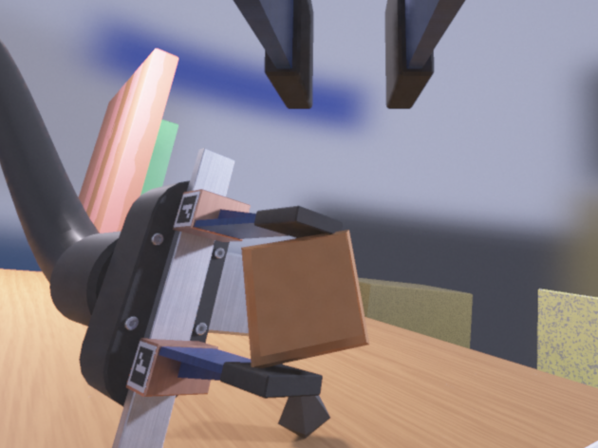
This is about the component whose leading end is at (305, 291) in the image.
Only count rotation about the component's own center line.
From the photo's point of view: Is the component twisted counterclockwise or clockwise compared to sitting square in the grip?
Counterclockwise

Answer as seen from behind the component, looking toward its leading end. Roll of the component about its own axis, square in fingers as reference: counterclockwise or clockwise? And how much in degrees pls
Clockwise, 17.6°

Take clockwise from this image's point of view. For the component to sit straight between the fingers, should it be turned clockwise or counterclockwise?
Clockwise

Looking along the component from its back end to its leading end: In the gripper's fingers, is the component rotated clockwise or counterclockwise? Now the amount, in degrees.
Clockwise, 17.6°
